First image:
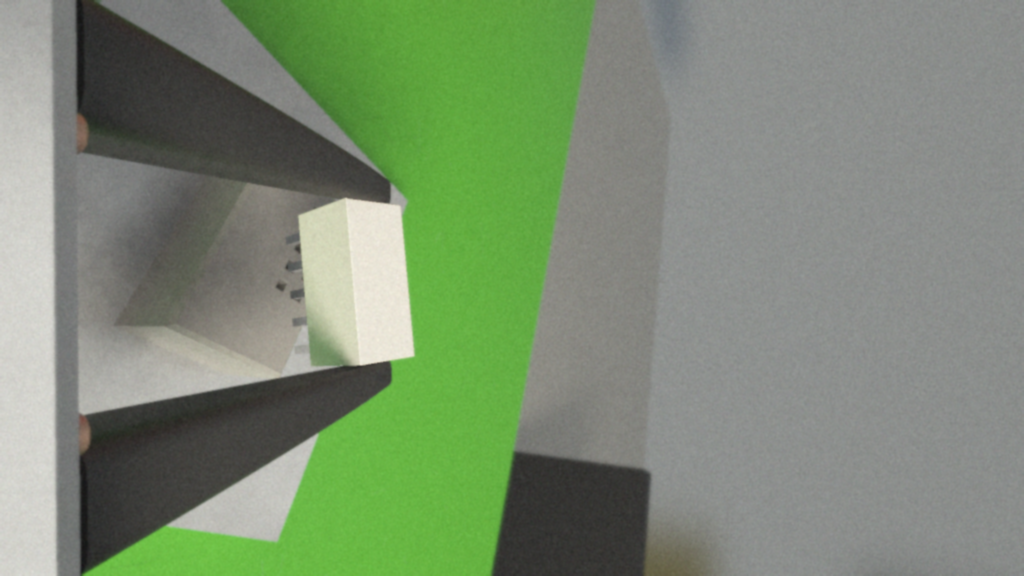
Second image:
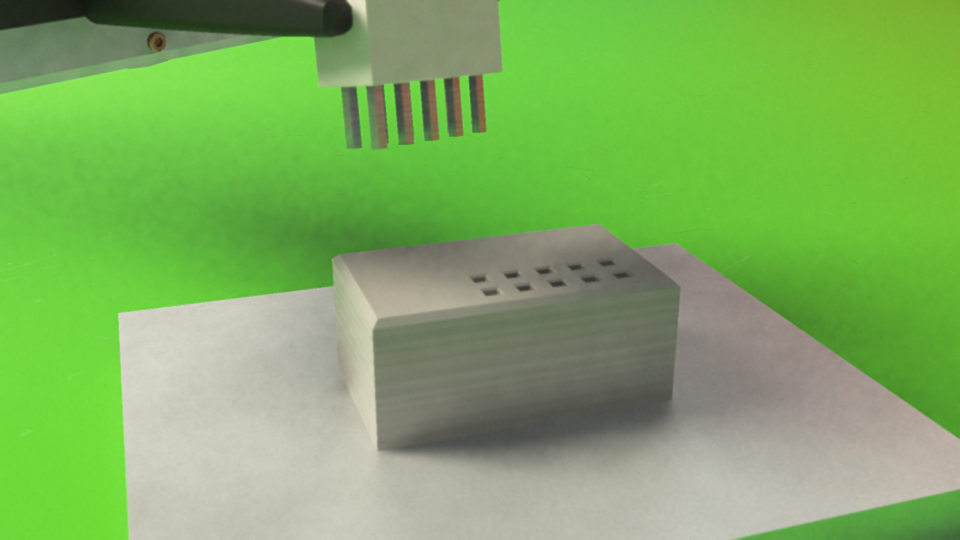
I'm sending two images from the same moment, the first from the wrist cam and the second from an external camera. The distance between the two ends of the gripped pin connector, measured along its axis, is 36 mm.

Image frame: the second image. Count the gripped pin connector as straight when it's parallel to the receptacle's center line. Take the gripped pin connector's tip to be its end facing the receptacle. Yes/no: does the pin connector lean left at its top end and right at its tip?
yes
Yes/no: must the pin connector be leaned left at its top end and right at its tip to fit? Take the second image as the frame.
no
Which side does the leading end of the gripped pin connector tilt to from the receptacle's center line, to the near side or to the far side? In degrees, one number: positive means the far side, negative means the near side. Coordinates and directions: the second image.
-10
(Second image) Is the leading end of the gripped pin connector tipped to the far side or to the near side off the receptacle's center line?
near side
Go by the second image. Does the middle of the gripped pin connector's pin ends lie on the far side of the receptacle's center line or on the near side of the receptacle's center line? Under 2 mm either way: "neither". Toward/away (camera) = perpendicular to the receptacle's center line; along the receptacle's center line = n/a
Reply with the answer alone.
far side
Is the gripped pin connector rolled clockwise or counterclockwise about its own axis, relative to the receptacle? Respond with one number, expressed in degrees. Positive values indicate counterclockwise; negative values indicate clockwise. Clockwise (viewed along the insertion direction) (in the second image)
30
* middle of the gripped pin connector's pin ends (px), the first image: [306, 294]
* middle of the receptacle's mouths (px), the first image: [308, 253]
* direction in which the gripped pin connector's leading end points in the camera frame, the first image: [-0.78, 0.12, 0.61]
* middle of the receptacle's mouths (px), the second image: [551, 276]
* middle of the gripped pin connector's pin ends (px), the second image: [419, 140]
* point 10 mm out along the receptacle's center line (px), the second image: [552, 235]
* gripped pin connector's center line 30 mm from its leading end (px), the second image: [408, 3]
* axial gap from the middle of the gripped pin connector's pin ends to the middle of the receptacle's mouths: 30.7 mm
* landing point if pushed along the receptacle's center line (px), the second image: [422, 266]
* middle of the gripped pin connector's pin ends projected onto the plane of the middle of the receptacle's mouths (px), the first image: [242, 296]
